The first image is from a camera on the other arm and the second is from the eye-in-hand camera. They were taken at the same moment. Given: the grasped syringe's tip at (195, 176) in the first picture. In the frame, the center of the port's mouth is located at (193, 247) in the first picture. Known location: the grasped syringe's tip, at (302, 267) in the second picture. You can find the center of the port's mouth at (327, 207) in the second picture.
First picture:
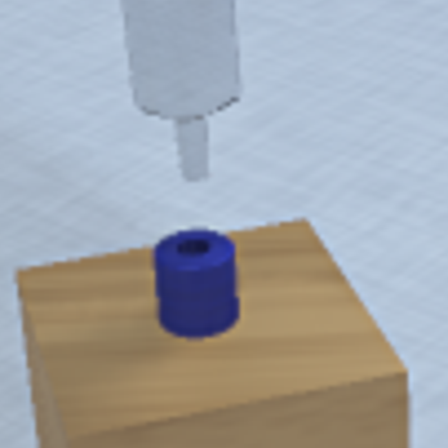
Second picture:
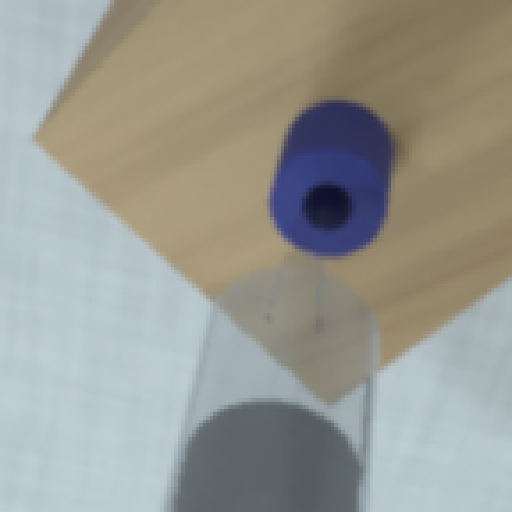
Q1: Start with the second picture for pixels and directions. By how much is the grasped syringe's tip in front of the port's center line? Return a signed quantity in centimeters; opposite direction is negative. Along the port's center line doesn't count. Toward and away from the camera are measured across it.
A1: -0.02
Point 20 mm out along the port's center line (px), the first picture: (184, 125)
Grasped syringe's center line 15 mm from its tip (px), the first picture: (186, 80)
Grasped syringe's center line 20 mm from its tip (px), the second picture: (283, 390)
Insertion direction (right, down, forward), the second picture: [0.15, -0.68, 0.72]
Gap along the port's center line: 1.21 cm
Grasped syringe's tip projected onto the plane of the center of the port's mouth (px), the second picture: (314, 206)
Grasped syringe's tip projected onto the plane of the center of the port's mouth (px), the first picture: (201, 249)
